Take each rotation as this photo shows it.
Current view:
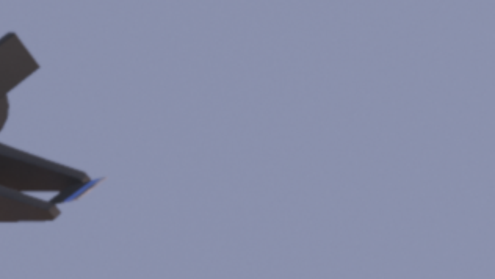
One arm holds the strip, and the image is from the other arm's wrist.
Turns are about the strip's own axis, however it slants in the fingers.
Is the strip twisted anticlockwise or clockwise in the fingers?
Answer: Clockwise
